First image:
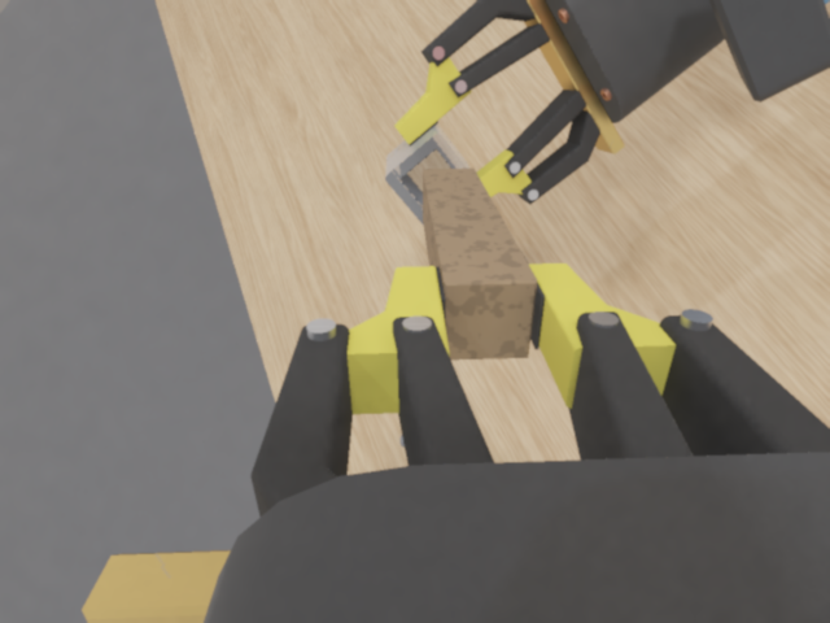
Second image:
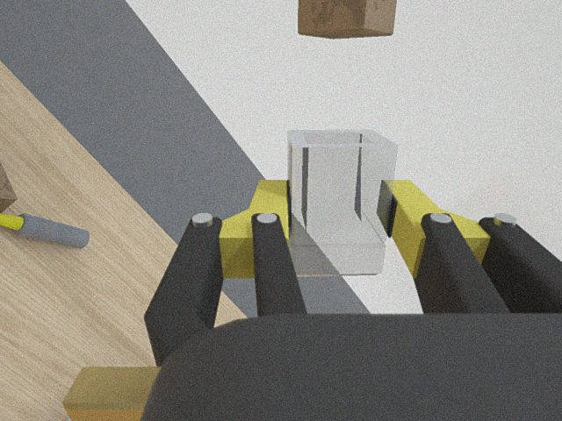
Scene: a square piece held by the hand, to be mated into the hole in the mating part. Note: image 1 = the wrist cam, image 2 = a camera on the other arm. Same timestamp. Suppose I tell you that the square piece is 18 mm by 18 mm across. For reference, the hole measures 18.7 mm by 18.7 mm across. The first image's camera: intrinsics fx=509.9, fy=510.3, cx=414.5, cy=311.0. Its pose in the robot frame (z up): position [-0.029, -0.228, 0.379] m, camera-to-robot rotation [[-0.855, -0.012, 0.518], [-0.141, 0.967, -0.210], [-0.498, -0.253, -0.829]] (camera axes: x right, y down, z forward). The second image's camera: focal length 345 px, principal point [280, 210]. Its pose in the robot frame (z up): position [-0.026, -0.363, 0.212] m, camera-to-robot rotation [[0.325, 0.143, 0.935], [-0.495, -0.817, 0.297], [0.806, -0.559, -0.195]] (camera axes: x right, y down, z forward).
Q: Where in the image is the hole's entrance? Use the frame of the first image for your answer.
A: [432, 182]
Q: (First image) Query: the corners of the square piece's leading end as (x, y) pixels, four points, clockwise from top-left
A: [423, 170], [472, 169], [470, 216], [423, 217]
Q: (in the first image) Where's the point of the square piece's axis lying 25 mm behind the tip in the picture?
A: [454, 216]
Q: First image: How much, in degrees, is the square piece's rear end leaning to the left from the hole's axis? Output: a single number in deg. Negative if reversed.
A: 0
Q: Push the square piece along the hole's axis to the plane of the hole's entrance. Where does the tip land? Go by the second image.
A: [339, 140]
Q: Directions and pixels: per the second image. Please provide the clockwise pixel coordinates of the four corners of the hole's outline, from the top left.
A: [302, 132], [360, 131], [376, 143], [308, 143]
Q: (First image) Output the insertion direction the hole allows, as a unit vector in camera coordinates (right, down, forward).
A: [-0.03, -0.48, 0.88]
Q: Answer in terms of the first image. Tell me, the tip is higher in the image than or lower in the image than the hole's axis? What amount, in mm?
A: 3.0 mm higher
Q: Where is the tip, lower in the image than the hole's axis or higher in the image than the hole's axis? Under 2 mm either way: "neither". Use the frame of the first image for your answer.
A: higher
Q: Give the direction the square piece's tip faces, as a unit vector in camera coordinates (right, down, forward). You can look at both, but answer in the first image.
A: [-0.03, -0.48, 0.88]
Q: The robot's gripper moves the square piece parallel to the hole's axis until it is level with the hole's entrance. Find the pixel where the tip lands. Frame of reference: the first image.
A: [441, 175]
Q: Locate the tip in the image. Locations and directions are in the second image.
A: [346, 35]
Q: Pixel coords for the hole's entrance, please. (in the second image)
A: [336, 137]
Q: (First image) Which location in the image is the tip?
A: [447, 193]
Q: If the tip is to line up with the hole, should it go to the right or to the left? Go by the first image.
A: left
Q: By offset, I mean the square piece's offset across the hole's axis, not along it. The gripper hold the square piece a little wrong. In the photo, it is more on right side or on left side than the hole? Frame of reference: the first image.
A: Right side
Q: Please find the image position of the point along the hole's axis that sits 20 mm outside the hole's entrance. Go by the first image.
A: [435, 196]
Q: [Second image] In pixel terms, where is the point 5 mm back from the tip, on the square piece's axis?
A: [347, 13]
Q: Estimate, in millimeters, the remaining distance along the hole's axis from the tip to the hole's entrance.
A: 26.8 mm
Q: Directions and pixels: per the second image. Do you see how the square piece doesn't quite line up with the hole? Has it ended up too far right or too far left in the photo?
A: It's ended up too far right.
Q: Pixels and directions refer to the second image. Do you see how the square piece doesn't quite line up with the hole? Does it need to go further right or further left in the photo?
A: It needs to go further left.
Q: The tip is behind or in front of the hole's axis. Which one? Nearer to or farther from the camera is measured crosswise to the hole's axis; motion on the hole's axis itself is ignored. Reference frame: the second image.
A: in front
